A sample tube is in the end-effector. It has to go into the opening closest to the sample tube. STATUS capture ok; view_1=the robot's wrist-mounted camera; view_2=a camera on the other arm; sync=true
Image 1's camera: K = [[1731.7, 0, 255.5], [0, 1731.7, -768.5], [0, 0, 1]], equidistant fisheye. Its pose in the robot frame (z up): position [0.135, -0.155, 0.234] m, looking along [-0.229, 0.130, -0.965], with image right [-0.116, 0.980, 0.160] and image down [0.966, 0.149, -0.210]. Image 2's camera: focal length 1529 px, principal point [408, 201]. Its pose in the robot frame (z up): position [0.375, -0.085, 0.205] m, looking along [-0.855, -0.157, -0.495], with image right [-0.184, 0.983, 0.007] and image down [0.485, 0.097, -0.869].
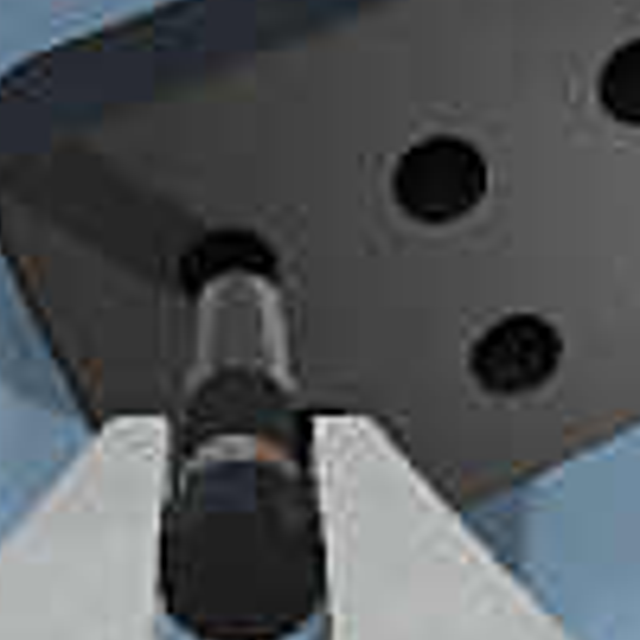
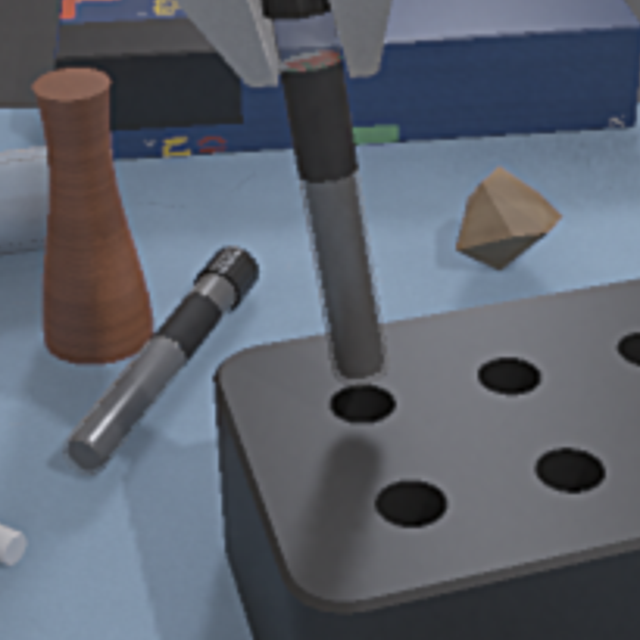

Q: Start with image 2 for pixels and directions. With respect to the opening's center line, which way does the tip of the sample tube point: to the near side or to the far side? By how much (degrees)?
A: Near side, 8 degrees

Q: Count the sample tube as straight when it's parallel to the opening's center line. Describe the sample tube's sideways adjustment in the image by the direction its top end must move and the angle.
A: Right, 8°

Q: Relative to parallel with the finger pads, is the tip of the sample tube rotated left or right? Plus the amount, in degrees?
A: 0 degrees
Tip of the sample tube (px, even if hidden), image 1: [239, 308]
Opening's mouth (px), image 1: [228, 271]
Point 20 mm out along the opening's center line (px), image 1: [262, 351]
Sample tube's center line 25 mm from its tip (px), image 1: [239, 389]
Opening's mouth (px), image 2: [362, 403]
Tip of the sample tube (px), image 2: [361, 373]
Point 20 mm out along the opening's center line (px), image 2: [361, 289]
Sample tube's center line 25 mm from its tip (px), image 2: [335, 214]
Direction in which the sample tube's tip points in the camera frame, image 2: [0.13, 0.92, 0.37]
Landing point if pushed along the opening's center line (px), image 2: [362, 409]
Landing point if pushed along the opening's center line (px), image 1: [229, 284]
